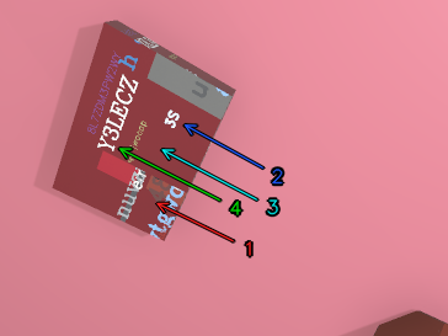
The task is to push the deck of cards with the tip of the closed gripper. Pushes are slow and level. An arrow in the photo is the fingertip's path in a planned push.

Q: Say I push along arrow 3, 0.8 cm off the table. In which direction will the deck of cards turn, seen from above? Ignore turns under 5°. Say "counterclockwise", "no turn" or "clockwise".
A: no turn
